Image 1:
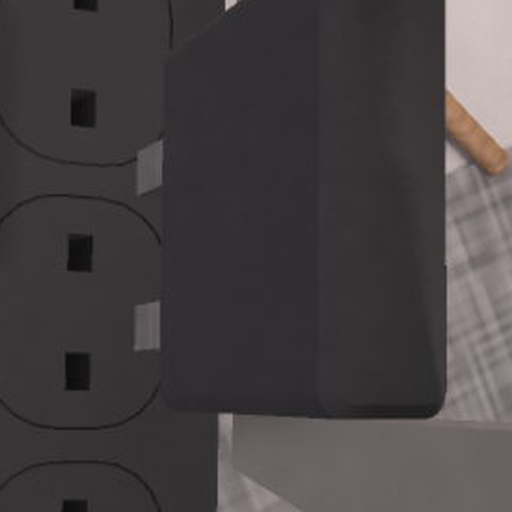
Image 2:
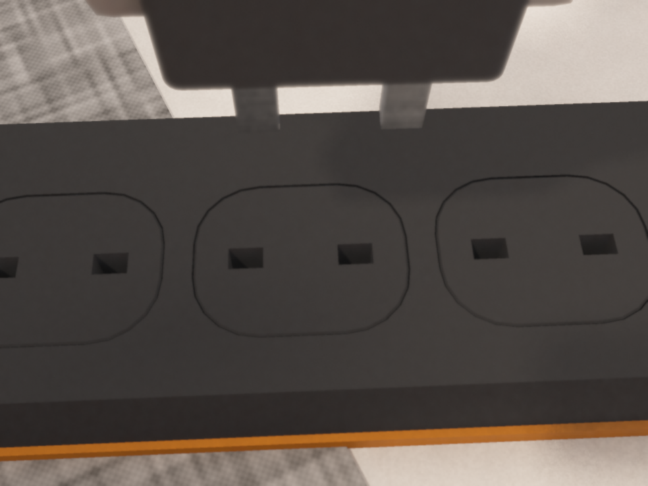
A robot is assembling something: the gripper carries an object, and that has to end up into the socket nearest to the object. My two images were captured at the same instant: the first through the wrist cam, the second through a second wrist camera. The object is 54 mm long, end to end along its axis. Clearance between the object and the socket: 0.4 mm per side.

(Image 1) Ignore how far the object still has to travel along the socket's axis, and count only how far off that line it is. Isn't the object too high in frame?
Yes

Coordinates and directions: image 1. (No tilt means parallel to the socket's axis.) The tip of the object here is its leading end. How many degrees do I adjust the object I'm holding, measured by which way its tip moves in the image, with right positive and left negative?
7°

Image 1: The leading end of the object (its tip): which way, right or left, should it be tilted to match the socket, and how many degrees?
Right, 7°

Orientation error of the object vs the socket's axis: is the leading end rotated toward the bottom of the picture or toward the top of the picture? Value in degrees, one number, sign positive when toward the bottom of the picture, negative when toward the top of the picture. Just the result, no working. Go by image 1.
1
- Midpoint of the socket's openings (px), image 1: (78, 312)
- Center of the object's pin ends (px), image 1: (147, 252)
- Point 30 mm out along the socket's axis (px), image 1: (124, 299)
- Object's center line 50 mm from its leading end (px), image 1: (365, 185)
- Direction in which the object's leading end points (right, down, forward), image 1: [-0.46, 0.04, 0.89]
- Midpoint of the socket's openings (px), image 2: (300, 256)
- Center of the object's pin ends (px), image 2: (329, 120)
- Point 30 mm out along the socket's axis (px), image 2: (295, 168)
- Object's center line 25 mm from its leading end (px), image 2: (333, 15)
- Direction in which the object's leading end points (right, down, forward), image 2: [-0.01, 0.40, 0.92]
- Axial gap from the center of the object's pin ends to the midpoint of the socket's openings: 41.8 mm
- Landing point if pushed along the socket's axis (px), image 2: (329, 253)
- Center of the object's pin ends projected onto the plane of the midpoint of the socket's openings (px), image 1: (78, 280)

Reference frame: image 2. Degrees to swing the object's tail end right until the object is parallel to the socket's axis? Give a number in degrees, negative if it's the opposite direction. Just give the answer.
-1
